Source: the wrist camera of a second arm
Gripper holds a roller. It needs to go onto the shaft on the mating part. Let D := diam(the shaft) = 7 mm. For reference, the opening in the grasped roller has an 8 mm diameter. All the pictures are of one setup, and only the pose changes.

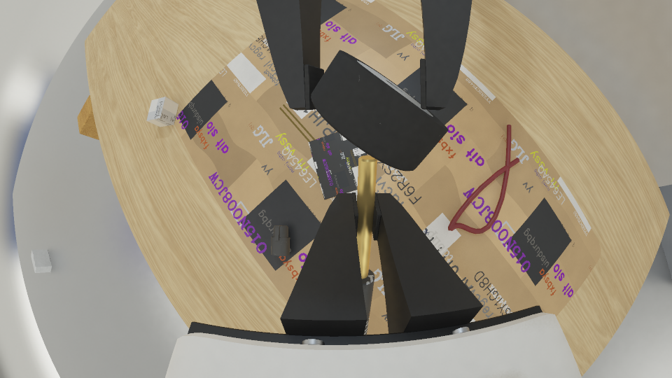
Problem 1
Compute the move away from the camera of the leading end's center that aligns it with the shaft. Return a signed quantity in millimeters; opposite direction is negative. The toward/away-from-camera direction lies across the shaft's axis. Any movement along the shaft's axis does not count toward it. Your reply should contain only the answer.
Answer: 6
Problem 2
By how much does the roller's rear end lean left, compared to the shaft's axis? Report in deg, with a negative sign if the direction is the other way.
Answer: -33
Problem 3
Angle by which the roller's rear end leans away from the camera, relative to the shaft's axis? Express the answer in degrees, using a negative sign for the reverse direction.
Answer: -7
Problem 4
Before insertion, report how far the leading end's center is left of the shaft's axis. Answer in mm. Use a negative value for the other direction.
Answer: 1

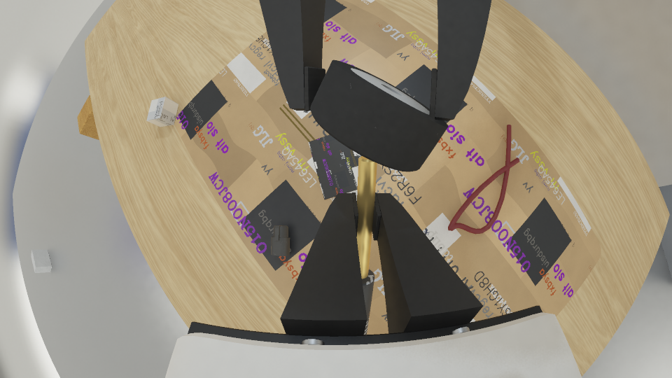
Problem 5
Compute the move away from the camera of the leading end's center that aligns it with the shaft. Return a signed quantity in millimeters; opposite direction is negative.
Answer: 4
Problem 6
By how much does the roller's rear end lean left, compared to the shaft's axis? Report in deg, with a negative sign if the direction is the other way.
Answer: -26
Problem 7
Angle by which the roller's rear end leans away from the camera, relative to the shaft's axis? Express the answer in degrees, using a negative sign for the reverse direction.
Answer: -8
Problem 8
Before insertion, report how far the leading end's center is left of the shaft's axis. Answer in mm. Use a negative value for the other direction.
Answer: 1

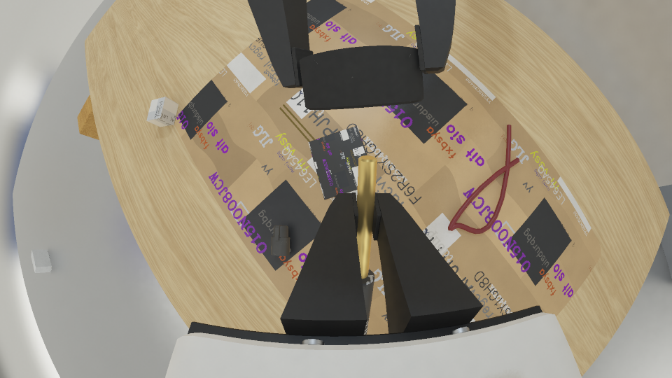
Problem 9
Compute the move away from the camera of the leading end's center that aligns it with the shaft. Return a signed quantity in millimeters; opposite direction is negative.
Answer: -3
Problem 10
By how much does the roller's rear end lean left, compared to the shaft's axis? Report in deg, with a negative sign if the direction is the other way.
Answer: 6
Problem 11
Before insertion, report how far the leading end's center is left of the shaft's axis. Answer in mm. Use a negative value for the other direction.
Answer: 2

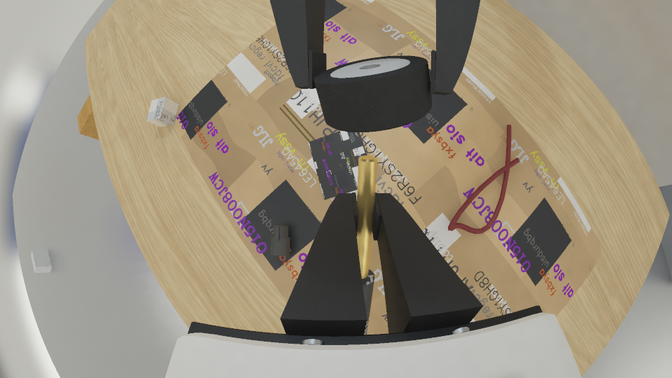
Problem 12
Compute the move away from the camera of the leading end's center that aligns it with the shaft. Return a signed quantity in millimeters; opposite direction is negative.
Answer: -11
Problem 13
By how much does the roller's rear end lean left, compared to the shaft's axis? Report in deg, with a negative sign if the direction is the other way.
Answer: 11
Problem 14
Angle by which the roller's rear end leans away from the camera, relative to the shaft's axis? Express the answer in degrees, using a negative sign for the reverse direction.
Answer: -15
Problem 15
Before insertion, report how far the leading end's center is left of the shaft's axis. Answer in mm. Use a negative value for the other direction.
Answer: -3

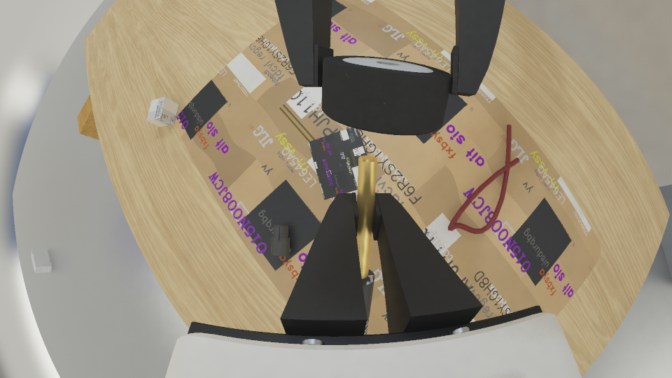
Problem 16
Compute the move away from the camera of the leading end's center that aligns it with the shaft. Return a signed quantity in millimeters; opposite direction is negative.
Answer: 0
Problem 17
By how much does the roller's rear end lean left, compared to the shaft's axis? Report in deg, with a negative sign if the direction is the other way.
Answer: -4
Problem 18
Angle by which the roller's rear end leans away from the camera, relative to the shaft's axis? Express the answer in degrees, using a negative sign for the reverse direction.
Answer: -12
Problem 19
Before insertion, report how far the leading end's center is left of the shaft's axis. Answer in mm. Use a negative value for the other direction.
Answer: -5

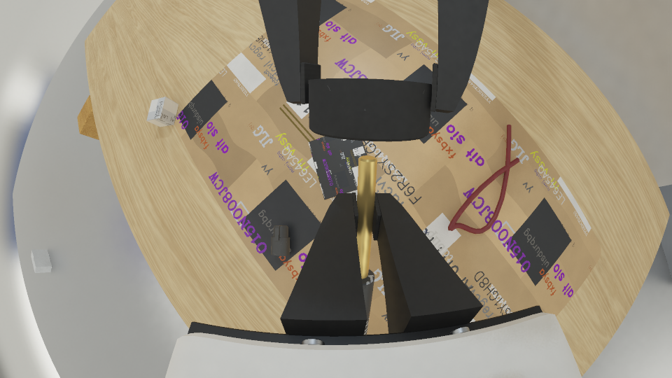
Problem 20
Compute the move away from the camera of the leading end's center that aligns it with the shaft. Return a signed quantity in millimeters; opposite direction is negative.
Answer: 0
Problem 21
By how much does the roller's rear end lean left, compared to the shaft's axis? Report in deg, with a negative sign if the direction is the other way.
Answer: 0
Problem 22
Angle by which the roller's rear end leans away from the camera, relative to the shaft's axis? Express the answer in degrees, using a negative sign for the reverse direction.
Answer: 0
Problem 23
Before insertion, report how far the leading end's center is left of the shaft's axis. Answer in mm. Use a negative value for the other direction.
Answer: 0

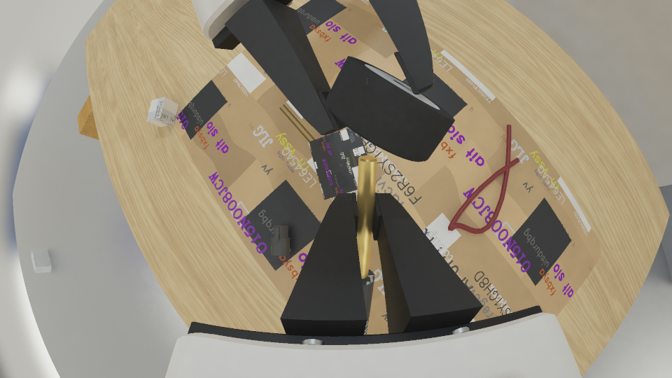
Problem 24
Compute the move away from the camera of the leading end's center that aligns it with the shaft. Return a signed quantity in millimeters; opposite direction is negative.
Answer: -2
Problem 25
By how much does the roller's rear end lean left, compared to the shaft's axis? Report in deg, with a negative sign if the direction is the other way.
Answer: -27
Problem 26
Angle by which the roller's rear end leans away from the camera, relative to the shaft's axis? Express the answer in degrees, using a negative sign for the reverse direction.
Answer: -8
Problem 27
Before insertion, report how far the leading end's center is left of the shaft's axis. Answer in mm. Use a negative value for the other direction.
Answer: -3

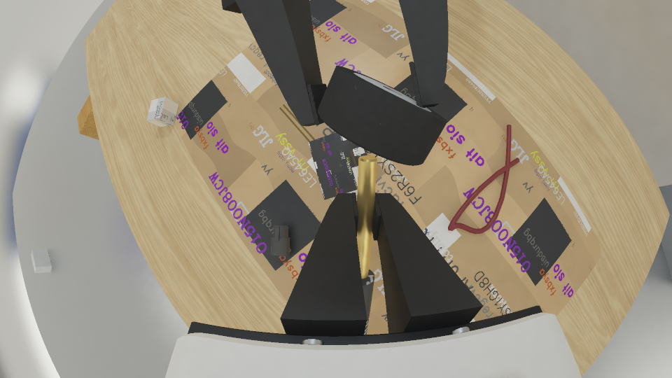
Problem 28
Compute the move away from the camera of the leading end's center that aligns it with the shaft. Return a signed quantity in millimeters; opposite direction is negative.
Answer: -1
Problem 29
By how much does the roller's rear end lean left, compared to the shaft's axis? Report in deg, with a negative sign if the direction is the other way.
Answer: -23
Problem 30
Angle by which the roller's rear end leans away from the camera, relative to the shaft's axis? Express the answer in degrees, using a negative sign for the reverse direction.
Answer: -5
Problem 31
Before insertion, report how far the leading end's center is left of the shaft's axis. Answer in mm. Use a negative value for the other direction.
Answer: -1
